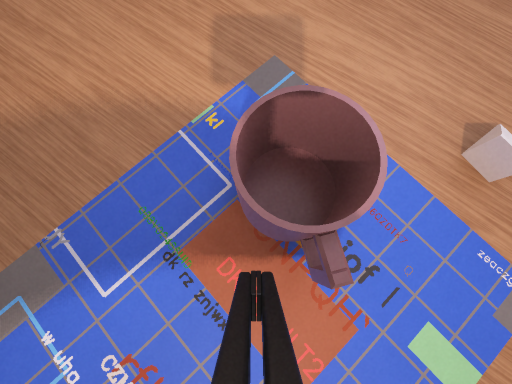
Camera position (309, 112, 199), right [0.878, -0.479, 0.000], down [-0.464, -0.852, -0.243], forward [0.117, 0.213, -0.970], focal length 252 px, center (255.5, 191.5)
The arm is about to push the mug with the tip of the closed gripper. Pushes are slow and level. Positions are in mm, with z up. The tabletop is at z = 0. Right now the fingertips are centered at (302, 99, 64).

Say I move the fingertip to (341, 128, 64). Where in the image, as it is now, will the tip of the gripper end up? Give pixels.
(293, 199)

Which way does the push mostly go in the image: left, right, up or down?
up

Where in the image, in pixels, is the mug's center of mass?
(297, 187)

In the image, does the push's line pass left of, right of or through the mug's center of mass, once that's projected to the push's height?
Through it

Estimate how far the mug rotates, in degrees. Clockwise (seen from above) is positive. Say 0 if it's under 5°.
0
